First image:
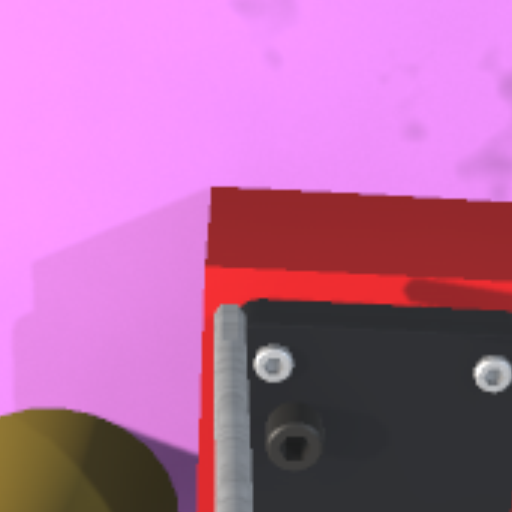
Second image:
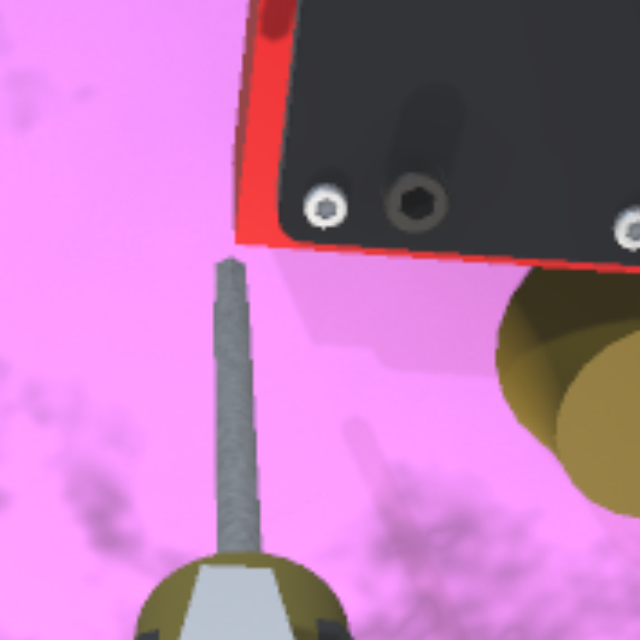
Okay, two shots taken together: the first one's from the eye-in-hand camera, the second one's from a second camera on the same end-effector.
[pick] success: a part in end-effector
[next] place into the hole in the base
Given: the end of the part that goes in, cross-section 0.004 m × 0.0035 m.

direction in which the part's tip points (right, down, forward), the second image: [-0.02, -0.27, 0.96]
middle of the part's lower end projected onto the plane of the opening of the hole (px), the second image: (230, 264)
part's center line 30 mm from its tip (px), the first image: (232, 442)
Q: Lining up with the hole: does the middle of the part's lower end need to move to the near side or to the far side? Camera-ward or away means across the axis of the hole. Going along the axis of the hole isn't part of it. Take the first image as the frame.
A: far side
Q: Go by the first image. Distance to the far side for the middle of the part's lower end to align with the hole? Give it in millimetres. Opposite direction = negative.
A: 21
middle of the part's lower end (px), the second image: (230, 271)
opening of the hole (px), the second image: (417, 203)
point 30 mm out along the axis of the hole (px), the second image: (445, 321)
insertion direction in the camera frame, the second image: [-0.02, -0.31, 0.95]
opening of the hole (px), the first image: (295, 448)
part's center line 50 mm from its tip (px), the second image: (237, 483)
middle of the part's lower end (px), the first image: (229, 314)
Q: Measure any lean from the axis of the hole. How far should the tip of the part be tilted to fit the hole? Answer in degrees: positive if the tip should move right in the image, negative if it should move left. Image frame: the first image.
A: +2°
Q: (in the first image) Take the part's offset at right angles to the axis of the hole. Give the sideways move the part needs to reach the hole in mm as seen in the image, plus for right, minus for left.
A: +9 mm
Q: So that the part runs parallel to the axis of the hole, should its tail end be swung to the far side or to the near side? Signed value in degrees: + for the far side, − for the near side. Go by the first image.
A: 0
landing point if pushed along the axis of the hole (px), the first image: (229, 308)
